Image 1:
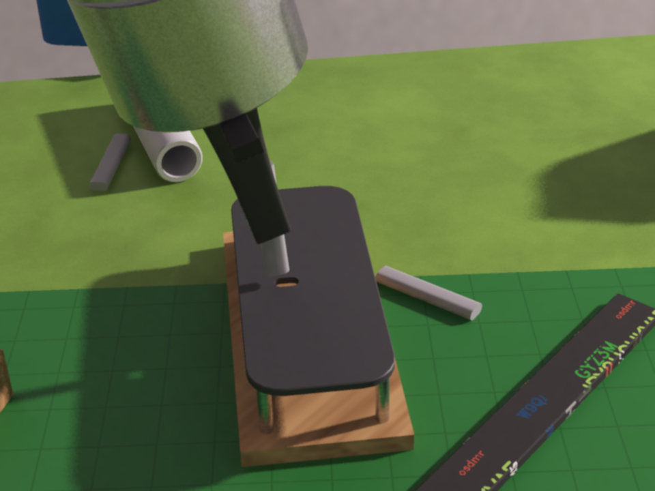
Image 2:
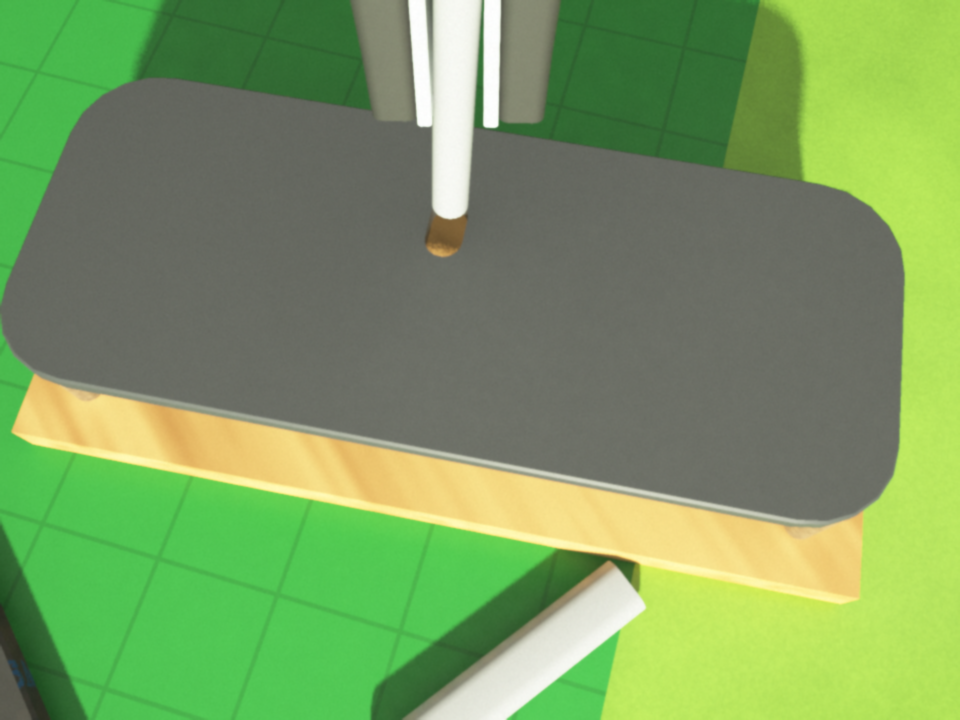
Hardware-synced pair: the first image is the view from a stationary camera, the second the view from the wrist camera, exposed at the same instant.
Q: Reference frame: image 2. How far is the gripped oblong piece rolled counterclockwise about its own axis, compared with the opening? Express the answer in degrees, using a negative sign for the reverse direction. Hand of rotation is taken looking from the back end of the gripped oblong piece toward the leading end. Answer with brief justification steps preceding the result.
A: Across its leading end, its midline runs from (432, 190) to (468, 192)
Matched to the opening, that would run from (433, 188) to (468, 195)
So it's rolled about 10° counterclockwise
=> 10

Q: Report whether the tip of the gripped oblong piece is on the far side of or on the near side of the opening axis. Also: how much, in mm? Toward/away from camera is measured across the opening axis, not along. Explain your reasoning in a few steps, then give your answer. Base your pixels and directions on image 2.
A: Image 2: leading end at (450, 191), opening at (446, 227)
Image 1: leading end at (277, 271), opening at (286, 281)
Let g be the gap along the axis, d the offset away from image 2's camera, and s the offset to the right in image 2
s ≈ 1.0 mm
In image 2 it looks 5.0 mm out along the axis: 0.49 g + 0.87 d - 0.01 s = 5.0
In image 1 it looks 4.0 mm out along the axis: 0.8 g - 0.19 d + 0.56 s = 4.0
Solving: g = 5.0 mm, d = 2.9 mm
=> far side, 2.9 mm

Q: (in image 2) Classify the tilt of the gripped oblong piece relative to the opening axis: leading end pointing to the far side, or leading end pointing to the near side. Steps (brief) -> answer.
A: If it were straight, the gripped oblong piece would be seen about 31° from end-on
It's seen about 35° from end-on
Its back end leans 35 - 31 = 4° to the far side, so its leading end points to the near side
=> near side

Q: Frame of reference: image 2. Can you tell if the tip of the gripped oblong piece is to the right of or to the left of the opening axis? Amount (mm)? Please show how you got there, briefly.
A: Leading end at (450, 191), opening at (446, 227)
Gap along the axis ≈ 5.0 mm
Pushed straight in, it lands at (451, 209)
Its miss has a component of 6.7 px right
Scale that way ≈ 6.76 px/mm
Offset = 6.7 / 6.76 = 1.0 mm
=> right, 1.0 mm
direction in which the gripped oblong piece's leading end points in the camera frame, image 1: [0.10, 0.83, 0.54]
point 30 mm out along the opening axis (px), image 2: (436, 100)
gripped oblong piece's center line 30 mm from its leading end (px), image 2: (456, 35)
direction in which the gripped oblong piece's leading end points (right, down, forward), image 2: [-0.05, 0.41, 0.91]
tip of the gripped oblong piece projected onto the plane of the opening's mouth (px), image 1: (278, 282)
